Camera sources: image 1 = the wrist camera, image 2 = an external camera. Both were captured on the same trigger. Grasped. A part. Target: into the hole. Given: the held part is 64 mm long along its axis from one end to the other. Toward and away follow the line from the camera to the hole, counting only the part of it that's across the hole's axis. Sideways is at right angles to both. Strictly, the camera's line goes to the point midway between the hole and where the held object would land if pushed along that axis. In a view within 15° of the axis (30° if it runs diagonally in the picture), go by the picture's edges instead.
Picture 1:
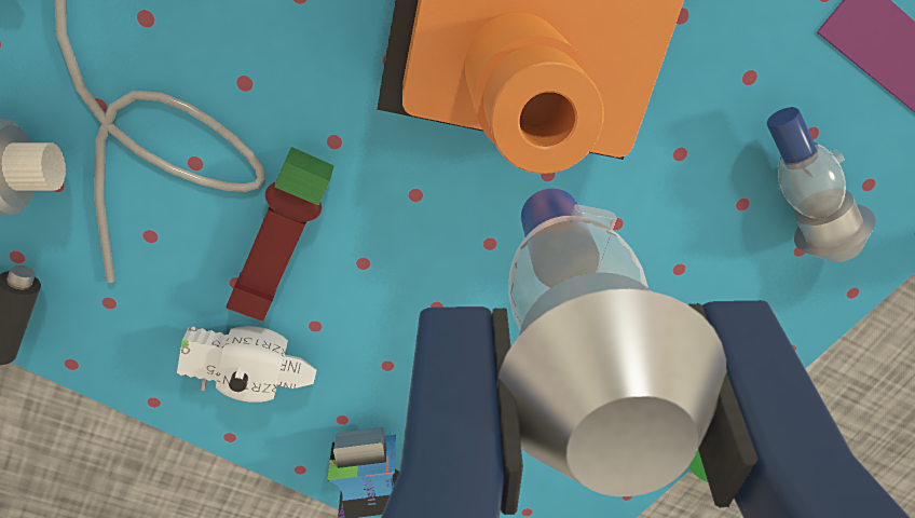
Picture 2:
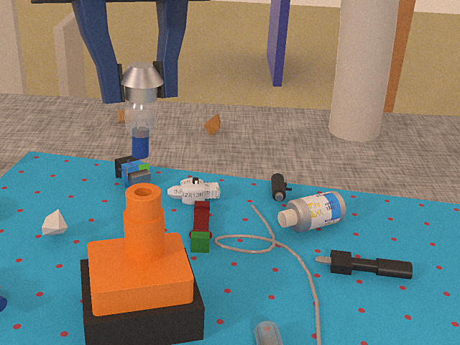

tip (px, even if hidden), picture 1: (549, 214)
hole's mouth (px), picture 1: (547, 120)
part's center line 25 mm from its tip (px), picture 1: (572, 277)
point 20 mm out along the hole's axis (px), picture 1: (566, 152)
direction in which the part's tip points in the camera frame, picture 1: [-0.05, -0.46, 0.89]
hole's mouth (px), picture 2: (143, 191)
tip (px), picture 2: (140, 155)
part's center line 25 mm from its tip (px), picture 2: (140, 121)
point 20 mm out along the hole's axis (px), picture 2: (142, 165)
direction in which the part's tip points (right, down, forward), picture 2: [-0.09, 0.88, 0.47]
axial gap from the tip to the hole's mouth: 21.3 mm
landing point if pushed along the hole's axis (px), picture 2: (141, 182)
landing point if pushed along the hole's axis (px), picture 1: (532, 174)

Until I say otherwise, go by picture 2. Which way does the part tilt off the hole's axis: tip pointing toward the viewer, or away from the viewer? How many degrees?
0.2° toward

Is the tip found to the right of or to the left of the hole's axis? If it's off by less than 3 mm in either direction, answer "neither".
neither

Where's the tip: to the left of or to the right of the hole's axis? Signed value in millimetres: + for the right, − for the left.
-1.5

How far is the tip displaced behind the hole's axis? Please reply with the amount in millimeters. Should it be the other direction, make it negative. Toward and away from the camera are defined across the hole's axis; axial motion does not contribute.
12.3

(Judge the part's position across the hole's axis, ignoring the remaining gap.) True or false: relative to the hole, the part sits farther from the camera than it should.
True

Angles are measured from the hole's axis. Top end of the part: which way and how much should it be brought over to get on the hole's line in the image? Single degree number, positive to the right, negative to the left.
-1.9°

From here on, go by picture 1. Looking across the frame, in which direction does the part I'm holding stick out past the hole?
To the left.

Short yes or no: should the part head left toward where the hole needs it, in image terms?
No
